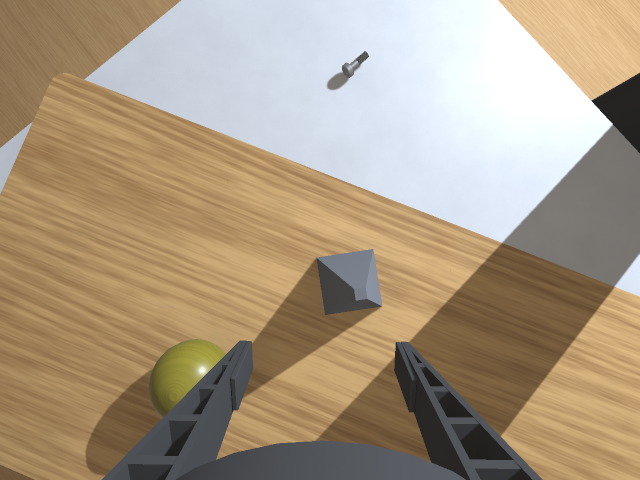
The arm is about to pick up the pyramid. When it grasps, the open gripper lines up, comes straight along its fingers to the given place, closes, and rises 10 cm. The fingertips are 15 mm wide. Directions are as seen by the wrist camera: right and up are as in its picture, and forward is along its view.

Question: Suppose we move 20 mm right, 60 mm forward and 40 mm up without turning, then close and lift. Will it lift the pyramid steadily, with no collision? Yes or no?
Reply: No
